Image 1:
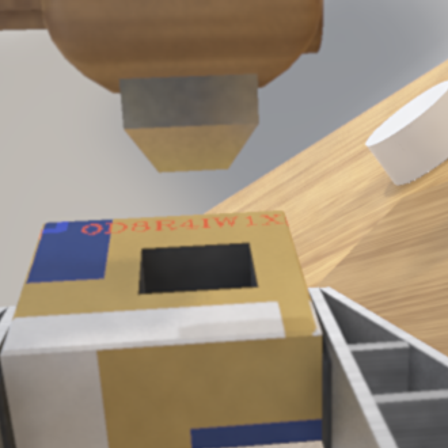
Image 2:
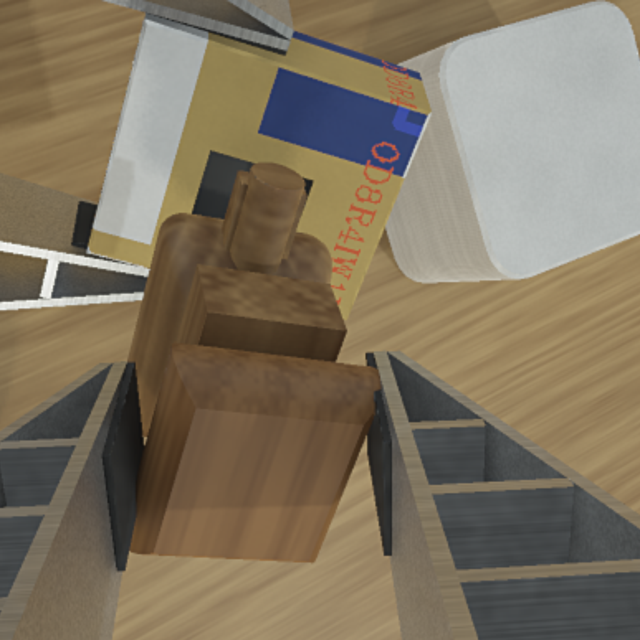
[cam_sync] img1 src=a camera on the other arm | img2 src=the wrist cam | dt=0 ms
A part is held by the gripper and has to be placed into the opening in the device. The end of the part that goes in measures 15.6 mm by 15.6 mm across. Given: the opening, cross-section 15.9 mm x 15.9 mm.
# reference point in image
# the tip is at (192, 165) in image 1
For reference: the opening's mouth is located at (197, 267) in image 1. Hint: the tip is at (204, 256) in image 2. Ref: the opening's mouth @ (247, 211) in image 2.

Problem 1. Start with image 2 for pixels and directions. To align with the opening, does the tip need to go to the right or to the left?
Right
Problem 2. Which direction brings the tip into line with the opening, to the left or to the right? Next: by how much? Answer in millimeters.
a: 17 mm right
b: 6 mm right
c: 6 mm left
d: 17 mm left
b
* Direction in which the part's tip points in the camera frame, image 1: [0.03, 0.95, 0.32]
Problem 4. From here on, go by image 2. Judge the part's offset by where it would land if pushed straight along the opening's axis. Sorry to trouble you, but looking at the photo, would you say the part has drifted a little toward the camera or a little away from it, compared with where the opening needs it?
toward
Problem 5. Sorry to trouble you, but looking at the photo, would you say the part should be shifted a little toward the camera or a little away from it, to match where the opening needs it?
away
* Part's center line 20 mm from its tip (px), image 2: (223, 341)
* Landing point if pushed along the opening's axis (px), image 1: (199, 285)
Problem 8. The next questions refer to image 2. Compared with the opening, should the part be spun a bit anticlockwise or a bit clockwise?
clockwise
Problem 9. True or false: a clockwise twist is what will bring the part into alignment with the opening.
True
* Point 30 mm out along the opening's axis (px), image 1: (182, 45)
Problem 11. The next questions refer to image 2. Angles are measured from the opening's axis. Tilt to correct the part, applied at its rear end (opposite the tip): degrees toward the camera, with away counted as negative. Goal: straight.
2°
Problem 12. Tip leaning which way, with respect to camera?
Toward the camera.
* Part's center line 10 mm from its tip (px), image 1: (186, 83)
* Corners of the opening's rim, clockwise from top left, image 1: (141, 248), (249, 242), (258, 287), (137, 295)
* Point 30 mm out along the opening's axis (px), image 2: (246, 318)
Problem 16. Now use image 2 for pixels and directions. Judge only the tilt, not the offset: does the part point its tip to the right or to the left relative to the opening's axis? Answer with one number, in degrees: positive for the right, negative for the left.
-9
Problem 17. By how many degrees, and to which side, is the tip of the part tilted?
9° to the left
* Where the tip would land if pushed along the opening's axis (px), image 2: (208, 201)
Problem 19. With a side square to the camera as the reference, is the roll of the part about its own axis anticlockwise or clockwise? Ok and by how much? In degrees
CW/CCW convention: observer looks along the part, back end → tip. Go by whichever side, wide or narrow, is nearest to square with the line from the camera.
24° clockwise
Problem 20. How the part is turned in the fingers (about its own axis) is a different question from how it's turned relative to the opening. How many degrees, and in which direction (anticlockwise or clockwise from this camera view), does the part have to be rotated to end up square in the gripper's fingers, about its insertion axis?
18°, anticlockwise
